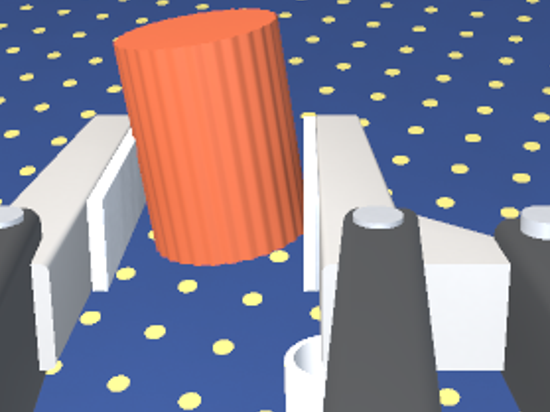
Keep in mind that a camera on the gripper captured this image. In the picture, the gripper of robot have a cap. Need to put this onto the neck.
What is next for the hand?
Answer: Swing the cap's rear end 7 degrees to the right, pivoting on its leading end. Move the cap 13 mm to the right and 8 mm nearer to the camera. Then push it straight on.

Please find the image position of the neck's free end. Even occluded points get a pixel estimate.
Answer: [333, 356]

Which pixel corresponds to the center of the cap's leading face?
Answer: [232, 231]

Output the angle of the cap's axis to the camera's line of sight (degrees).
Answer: 68 degrees

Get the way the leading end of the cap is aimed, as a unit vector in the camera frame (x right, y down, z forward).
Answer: [0.15, 0.94, 0.31]

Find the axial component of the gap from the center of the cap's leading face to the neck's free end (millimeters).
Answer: 15 mm

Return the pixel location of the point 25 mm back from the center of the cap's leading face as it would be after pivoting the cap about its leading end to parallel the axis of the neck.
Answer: [224, 43]

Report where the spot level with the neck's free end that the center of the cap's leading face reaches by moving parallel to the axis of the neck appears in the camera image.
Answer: [237, 331]

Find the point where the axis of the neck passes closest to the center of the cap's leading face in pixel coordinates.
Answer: [332, 251]
